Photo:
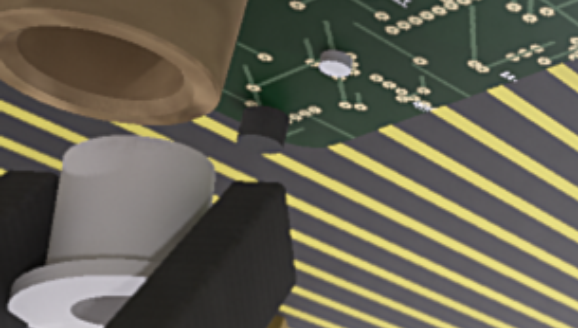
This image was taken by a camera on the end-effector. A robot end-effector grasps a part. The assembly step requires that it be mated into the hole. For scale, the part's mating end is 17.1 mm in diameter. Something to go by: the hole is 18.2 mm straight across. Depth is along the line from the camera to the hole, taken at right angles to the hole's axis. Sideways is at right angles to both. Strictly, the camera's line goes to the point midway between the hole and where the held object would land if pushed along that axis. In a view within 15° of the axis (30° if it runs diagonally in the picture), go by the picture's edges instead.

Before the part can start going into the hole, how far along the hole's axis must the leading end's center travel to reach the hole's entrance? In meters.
0.0064 m

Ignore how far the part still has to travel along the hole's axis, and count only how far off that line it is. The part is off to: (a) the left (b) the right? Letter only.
b

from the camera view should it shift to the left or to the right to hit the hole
to the left

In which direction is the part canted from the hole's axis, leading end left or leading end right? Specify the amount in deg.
Left, 7 degrees

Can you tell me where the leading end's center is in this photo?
(141, 167)

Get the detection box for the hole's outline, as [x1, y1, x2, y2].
[12, 33, 181, 110]

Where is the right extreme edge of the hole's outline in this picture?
(180, 95)

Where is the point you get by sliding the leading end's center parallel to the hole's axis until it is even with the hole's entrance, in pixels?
(154, 123)

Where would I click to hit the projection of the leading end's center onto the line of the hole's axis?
(83, 120)

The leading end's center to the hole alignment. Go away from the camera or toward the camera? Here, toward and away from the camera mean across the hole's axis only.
Toward
